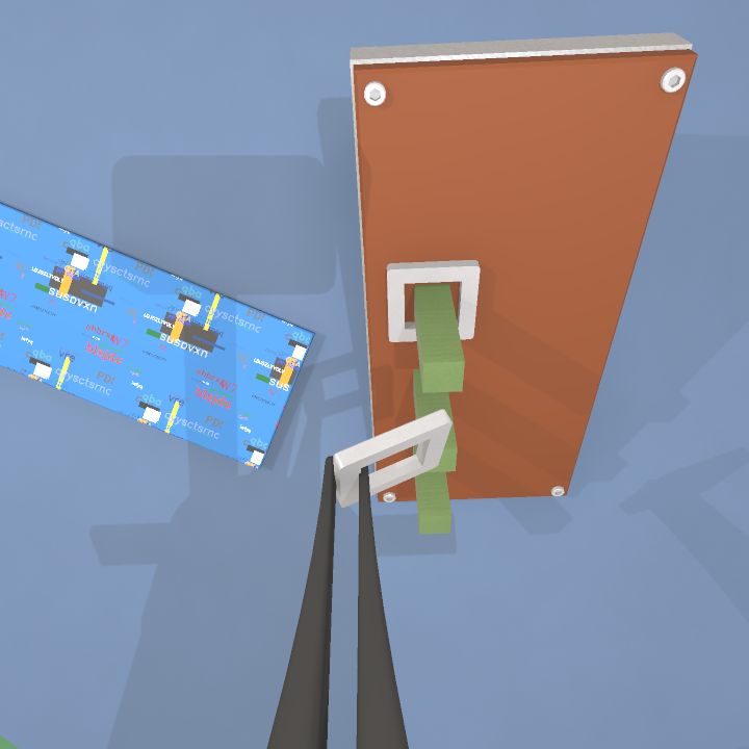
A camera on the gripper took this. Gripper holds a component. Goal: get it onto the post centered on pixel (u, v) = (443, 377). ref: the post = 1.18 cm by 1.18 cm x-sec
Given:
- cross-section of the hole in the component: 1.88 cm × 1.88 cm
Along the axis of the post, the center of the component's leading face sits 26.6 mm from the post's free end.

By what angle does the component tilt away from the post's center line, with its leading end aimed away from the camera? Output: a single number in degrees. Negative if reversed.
-21.0
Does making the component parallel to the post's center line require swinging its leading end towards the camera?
No
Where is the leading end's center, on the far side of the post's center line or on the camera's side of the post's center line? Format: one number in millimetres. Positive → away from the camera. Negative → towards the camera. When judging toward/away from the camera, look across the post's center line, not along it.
+0.6
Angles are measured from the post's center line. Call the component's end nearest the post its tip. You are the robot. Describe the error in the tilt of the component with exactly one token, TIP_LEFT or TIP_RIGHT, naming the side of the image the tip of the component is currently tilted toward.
TIP_LEFT
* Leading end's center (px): [387, 454]
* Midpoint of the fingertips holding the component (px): [347, 464]
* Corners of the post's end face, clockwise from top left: [423, 363], [464, 361], [462, 391], [422, 392]
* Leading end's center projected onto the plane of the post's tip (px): [384, 384]
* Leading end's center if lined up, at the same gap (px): [453, 446]
